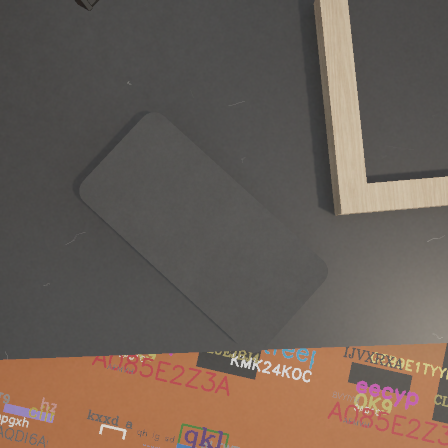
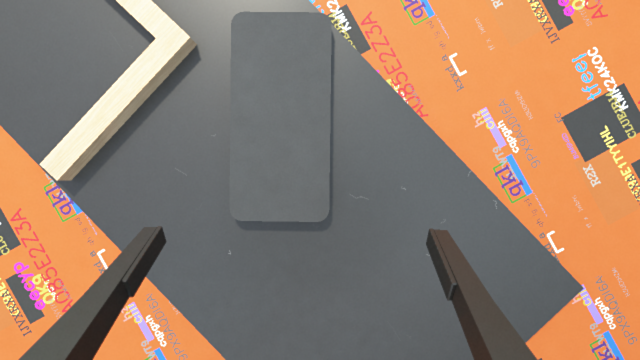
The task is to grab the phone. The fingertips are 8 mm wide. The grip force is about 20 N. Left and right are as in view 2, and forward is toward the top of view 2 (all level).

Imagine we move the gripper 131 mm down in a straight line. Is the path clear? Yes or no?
No
